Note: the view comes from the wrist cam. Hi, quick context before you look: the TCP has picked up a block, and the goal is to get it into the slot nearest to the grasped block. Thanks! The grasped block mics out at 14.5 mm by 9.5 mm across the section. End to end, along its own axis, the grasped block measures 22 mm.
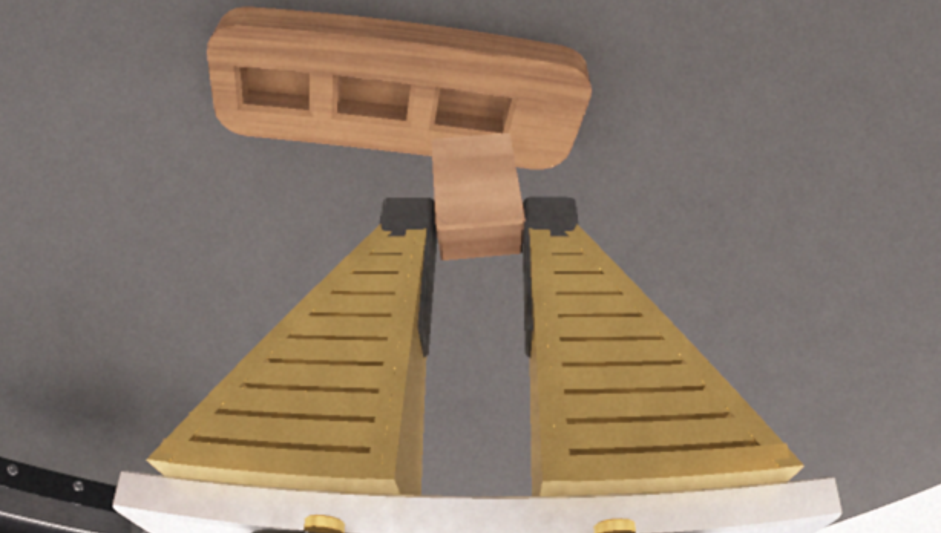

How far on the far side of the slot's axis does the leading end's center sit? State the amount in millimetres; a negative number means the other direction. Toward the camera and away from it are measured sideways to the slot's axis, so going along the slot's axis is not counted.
-4

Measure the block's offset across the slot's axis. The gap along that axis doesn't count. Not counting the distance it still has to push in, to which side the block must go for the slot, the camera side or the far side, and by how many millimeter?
To the far side, 4 mm.

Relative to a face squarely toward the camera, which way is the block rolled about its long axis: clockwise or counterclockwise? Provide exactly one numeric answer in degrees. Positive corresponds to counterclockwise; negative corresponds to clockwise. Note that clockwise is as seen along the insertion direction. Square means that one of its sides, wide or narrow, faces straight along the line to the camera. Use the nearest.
-3

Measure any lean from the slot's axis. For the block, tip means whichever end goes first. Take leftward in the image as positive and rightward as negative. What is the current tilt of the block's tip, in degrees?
6°

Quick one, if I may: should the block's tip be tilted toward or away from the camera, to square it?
Away

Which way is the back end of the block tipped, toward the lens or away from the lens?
Away from the lens

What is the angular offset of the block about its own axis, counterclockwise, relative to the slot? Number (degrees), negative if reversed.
11

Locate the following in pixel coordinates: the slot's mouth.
[472, 114]

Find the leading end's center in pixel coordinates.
[471, 152]

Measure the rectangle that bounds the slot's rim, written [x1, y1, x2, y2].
[433, 91, 512, 136]

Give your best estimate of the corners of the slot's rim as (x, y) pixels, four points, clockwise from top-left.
[440, 91], [512, 101], [502, 136], [433, 127]

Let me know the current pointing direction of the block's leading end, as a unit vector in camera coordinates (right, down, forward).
[-0.11, -0.81, 0.58]

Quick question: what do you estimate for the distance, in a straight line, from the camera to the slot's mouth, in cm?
13.9 cm

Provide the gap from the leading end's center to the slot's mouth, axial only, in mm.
16

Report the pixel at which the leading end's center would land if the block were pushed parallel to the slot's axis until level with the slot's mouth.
[472, 99]

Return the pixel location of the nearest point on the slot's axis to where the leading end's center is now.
[471, 166]
